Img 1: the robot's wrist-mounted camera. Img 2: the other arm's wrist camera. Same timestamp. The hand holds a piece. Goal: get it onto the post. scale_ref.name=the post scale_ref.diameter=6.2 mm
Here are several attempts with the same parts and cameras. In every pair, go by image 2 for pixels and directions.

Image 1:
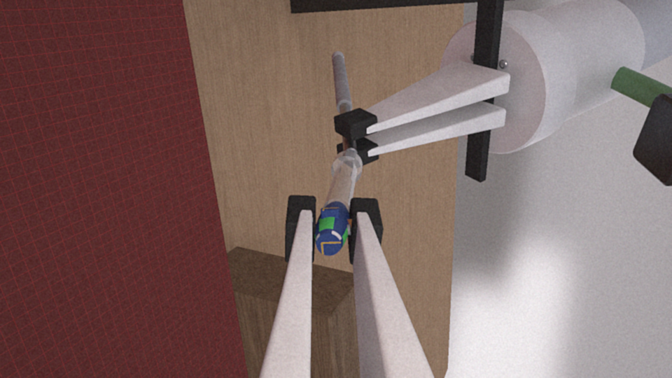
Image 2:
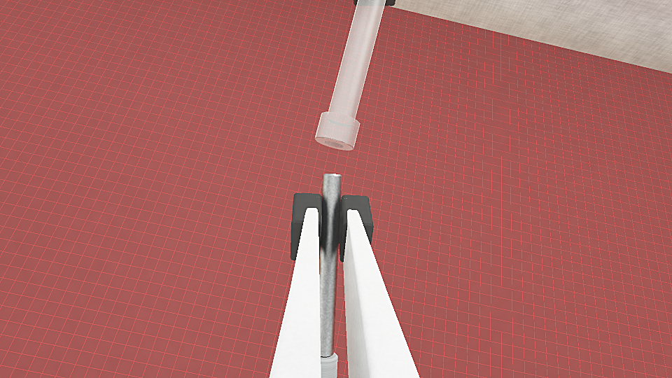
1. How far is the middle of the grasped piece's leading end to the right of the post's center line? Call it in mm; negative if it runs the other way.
0
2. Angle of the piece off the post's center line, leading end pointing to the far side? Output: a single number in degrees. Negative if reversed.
-7
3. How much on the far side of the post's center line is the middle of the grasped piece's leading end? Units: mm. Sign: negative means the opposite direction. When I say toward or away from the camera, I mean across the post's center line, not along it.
2
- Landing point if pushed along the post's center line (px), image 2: [332, 174]
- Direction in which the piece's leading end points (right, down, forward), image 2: [-0.25, 0.96, -0.11]

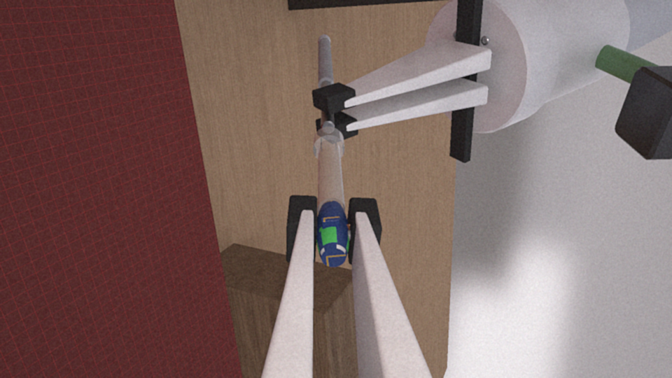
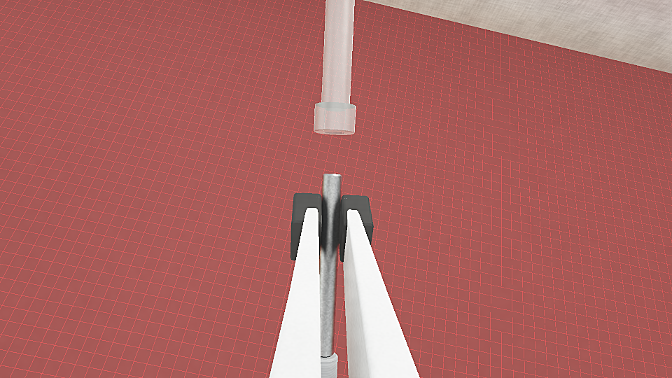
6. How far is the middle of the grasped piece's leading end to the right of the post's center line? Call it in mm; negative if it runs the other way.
0
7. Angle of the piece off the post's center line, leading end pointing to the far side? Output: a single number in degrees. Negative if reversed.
0
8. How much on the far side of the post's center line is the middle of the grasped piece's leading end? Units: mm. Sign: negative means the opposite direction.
0
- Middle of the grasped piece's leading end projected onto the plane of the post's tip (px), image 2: [332, 174]
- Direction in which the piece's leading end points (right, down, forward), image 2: [-0.05, 1.00, 0.02]
